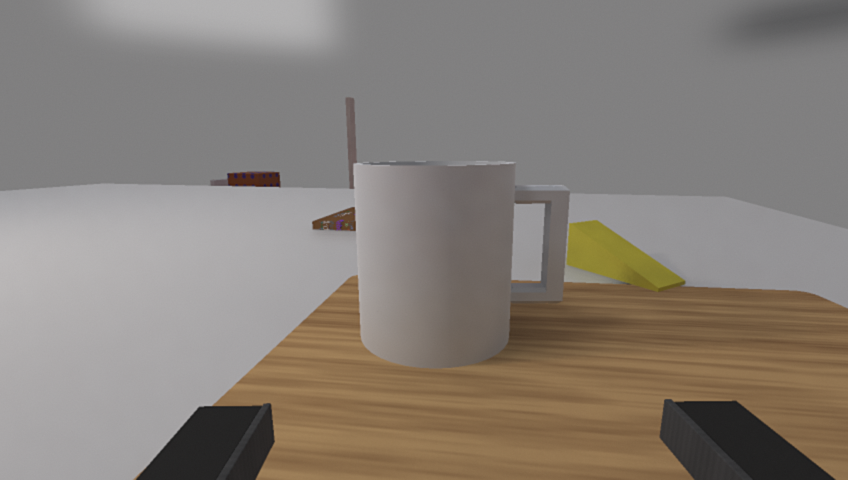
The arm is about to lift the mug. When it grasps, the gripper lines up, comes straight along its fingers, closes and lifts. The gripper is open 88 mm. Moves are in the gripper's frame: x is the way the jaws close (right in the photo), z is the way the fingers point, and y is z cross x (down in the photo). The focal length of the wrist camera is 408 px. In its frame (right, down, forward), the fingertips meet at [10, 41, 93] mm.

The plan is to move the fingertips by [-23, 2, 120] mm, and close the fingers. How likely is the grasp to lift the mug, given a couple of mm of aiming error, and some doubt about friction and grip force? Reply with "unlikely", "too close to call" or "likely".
unlikely
